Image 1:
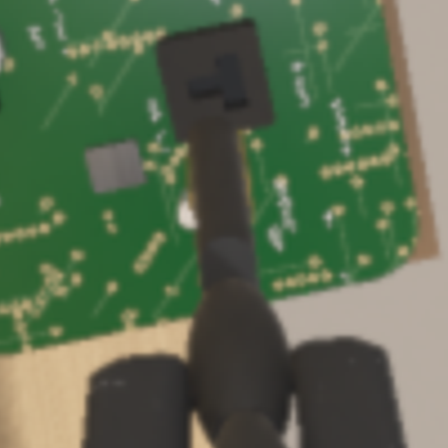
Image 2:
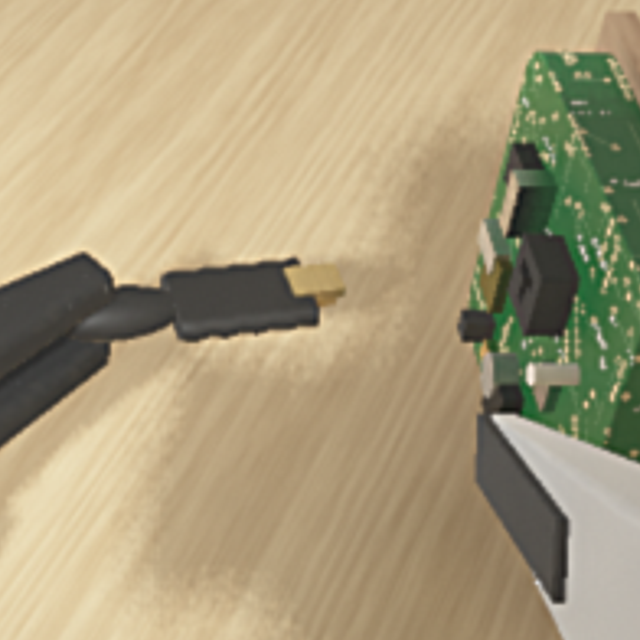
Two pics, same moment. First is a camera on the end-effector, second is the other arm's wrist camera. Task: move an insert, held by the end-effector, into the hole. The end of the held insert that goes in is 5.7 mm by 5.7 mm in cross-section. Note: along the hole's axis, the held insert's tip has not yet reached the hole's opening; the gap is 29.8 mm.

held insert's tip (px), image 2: x=337, y=288
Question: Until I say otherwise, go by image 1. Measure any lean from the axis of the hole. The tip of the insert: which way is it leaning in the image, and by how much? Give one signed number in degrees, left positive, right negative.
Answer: 3°
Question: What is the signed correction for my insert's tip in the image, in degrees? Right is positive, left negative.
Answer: 3°
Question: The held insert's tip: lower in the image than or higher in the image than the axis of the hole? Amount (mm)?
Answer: lower, 1 mm
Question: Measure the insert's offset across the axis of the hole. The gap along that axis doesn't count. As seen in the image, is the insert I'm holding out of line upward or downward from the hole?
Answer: downward
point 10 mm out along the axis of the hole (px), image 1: x=214, y=103
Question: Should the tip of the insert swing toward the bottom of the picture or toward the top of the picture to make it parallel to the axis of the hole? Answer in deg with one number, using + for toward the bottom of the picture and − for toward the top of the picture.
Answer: 12
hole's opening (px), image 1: x=215, y=85
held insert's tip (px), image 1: x=215, y=159
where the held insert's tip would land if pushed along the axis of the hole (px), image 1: x=217, y=97
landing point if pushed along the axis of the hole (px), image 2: x=525, y=291
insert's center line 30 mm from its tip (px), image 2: x=150, y=309
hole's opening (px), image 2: x=523, y=285
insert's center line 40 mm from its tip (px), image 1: x=244, y=407
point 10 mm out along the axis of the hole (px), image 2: x=461, y=284
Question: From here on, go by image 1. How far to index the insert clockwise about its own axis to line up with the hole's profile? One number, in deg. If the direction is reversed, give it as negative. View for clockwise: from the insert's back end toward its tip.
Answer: -7
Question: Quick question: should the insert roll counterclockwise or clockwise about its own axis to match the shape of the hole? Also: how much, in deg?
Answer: counterclockwise, 7°
